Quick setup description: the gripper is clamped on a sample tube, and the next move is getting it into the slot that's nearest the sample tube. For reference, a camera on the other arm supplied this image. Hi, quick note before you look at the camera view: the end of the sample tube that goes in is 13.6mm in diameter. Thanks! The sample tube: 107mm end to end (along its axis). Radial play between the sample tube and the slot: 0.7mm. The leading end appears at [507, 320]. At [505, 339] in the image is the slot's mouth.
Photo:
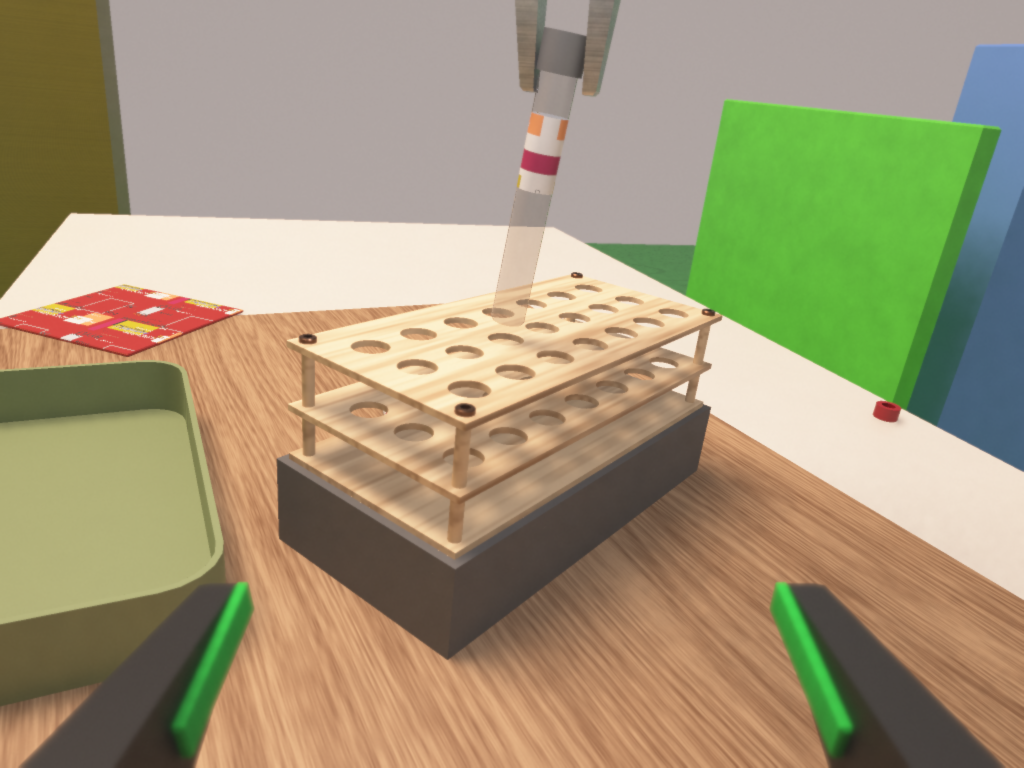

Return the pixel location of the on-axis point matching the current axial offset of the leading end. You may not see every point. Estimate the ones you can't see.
[507, 319]
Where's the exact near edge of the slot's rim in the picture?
[505, 345]
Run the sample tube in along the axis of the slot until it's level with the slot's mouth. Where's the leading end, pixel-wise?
[505, 339]
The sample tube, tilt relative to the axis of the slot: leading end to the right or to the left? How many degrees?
Left, 5.6°
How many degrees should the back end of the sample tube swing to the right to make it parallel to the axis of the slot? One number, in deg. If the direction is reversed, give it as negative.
-5.6
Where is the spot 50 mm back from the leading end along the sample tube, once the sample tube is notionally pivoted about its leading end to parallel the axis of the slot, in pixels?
[520, 194]
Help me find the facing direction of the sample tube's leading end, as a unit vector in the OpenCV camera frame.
[-0.20, 0.89, 0.42]
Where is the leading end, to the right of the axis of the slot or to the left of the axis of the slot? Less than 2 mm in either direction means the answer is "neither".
neither
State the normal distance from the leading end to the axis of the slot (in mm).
1.0 mm
